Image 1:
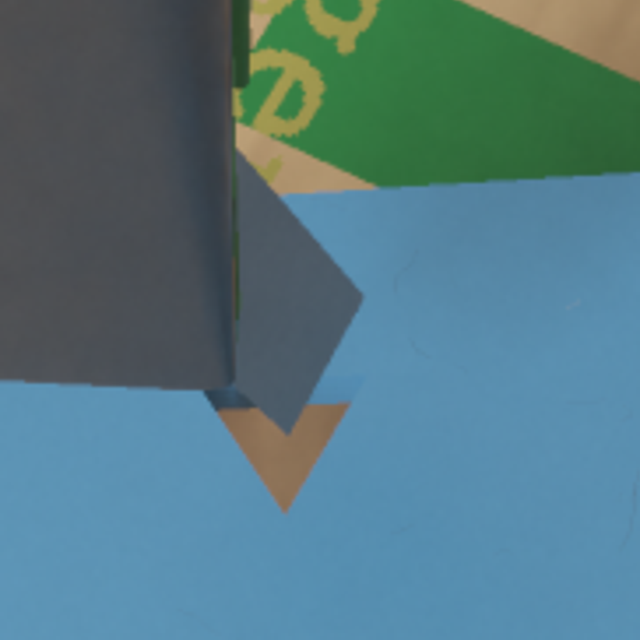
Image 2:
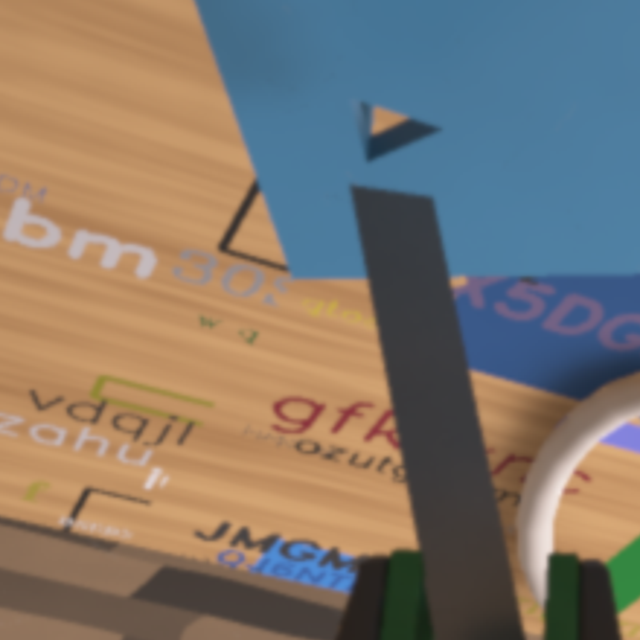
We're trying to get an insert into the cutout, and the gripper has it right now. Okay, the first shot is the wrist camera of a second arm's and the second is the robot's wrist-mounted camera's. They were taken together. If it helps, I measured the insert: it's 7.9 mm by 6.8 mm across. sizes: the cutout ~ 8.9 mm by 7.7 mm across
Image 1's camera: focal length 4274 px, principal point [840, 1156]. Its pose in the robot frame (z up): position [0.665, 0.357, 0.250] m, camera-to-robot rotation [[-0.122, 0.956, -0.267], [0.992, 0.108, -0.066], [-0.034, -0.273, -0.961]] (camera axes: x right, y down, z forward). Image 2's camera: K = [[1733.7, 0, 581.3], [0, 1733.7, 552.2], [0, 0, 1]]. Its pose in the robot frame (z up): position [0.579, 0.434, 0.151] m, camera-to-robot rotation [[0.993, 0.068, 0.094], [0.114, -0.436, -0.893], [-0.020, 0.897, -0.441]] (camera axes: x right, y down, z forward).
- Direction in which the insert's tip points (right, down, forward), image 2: [-0.21, -0.91, 0.37]
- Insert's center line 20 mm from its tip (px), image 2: [421, 409]
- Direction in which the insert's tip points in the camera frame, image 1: [0.10, 0.05, 0.99]
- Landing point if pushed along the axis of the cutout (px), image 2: [388, 117]
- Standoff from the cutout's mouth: 9.6 mm
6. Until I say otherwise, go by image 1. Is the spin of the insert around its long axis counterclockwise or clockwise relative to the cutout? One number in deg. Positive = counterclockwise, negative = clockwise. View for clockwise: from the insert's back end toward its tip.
-3
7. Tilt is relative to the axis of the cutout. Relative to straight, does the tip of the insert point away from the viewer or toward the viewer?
away
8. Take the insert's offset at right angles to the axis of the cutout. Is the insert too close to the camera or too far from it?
Too close
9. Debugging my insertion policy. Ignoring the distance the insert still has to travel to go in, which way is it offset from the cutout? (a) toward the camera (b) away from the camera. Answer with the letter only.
a
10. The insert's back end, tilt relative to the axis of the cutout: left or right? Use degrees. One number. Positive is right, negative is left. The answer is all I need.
-8
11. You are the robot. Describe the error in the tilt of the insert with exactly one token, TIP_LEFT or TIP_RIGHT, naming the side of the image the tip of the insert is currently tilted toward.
TIP_RIGHT
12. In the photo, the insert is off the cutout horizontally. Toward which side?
The right side
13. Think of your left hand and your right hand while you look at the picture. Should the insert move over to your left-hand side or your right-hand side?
It should move over to the left-hand side.
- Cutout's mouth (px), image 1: [283, 424]
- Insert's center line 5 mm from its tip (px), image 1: [263, 321]
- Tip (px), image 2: [381, 205]
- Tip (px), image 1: [287, 345]
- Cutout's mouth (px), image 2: [386, 130]
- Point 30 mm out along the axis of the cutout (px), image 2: [361, 420]
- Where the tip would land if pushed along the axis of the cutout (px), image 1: [317, 430]
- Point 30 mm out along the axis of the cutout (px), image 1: [176, 131]
